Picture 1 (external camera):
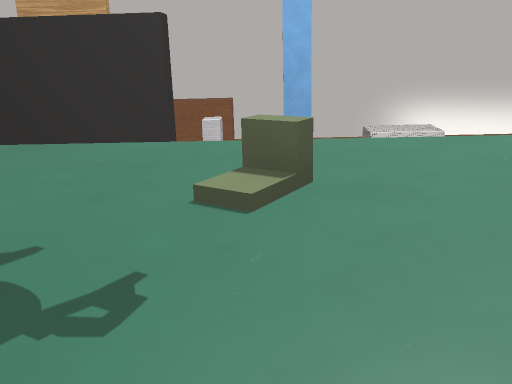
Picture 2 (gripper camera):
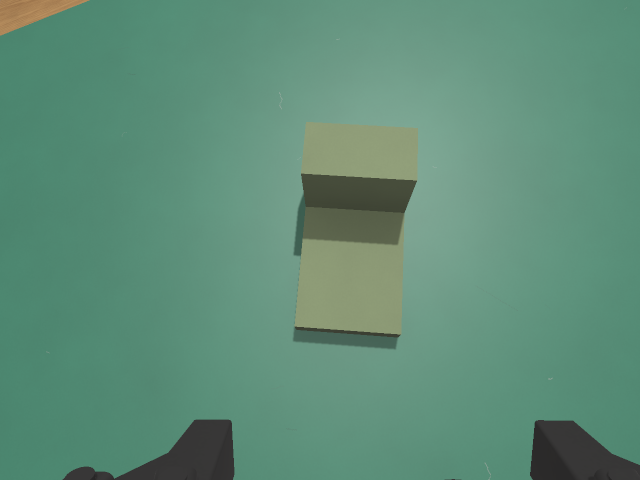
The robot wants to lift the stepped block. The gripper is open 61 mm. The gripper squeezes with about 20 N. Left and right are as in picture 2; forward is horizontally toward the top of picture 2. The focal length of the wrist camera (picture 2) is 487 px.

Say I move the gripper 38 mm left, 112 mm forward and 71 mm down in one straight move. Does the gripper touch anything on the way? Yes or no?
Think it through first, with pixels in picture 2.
Path of the gripper's tip: (381, 448) to (262, 139)
Height above the table: 135 mm to 63 mm
Nothing is in the way.
Answer: No
